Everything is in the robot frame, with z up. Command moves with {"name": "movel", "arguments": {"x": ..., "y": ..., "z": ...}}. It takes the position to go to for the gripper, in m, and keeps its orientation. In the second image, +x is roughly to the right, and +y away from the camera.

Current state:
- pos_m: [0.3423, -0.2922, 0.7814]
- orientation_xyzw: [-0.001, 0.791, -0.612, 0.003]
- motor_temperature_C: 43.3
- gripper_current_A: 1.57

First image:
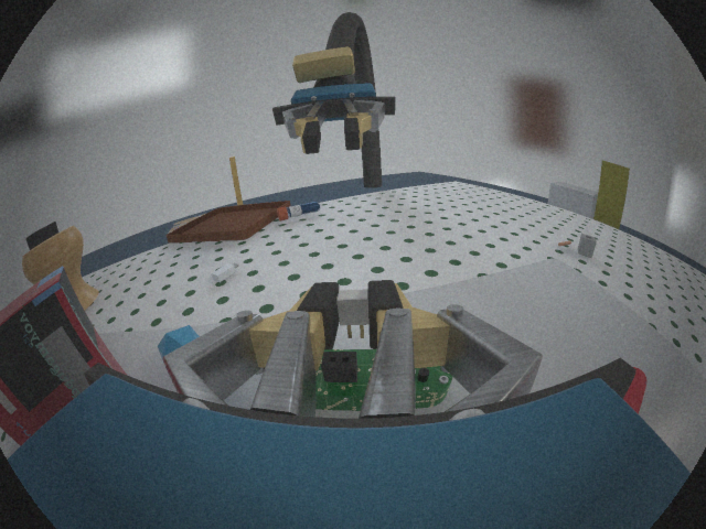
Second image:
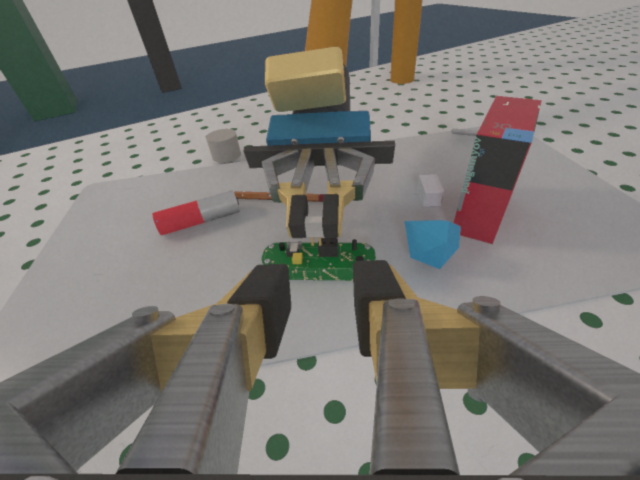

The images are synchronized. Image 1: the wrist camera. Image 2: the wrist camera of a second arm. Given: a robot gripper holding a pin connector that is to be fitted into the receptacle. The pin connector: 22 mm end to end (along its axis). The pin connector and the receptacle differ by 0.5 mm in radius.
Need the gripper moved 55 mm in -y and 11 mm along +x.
{"name": "movel", "arguments": {"x": 0.3533, "y": -0.3472, "z": 0.7814}}

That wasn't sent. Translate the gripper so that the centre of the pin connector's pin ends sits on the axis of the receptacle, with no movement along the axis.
{"name": "movel", "arguments": {"x": 0.3494, "y": -0.2844, "z": 0.7814}}
